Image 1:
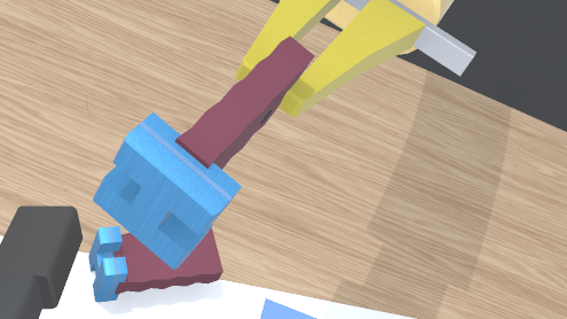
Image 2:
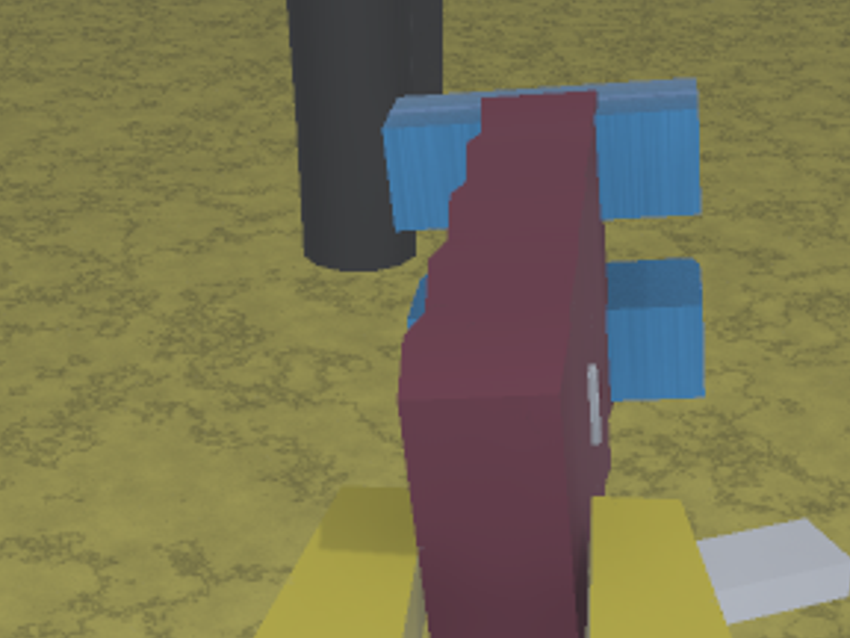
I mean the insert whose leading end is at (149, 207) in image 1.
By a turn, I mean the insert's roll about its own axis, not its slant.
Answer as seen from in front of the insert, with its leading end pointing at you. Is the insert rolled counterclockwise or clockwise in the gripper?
Clockwise

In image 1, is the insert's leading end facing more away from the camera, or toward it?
Toward
